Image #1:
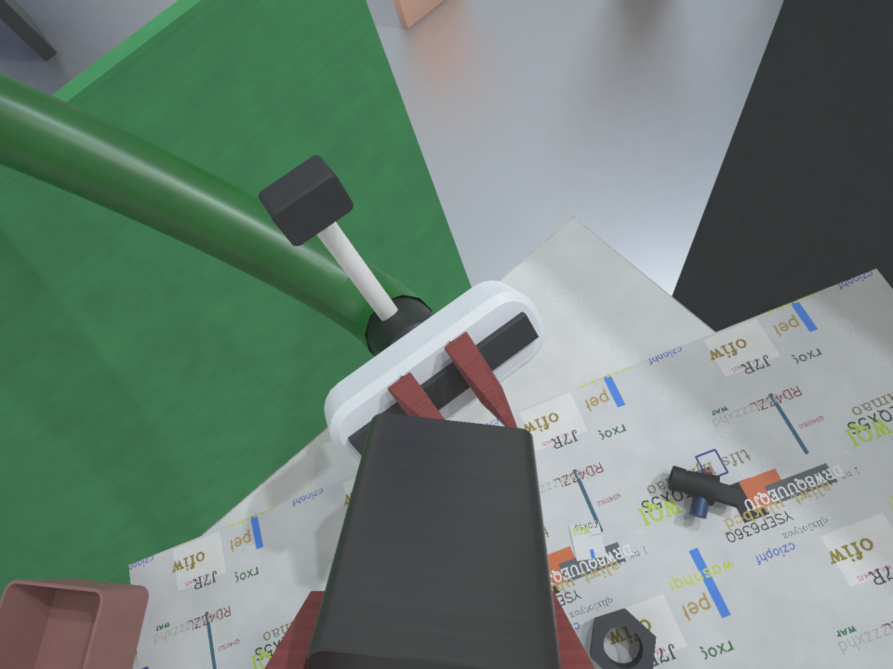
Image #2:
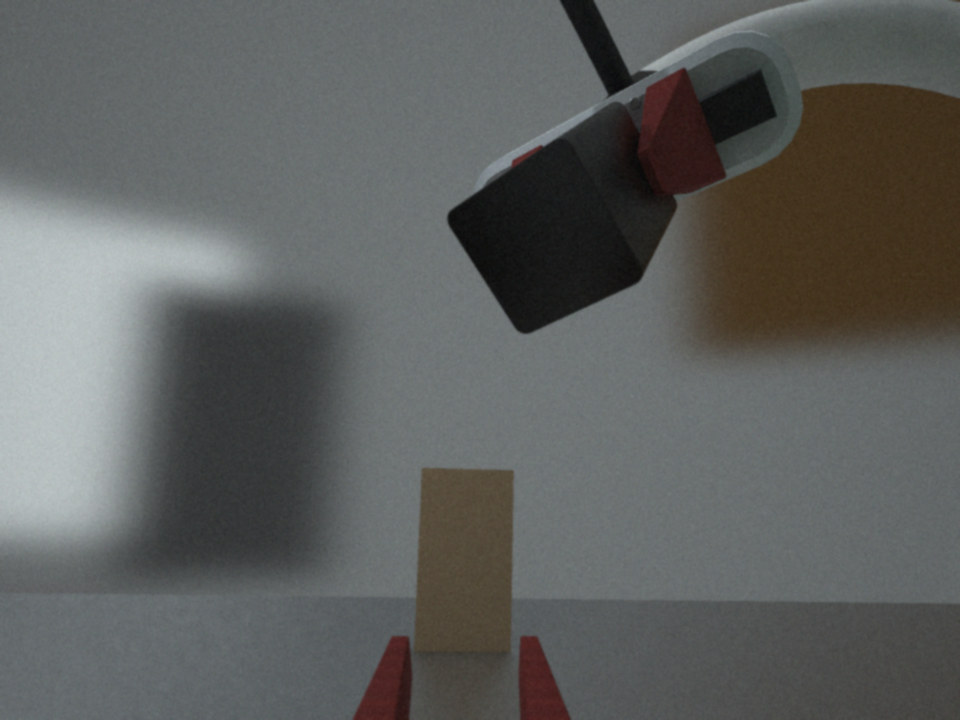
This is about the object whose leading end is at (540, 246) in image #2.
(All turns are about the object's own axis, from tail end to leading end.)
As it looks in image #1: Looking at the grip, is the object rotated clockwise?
yes
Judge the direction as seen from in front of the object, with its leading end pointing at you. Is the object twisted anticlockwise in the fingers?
yes
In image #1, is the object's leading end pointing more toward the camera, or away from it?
away
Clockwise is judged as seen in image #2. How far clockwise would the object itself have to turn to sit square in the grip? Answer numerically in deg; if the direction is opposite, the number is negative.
6
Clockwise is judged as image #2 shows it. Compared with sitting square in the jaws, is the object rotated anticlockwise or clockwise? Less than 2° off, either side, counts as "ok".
anticlockwise
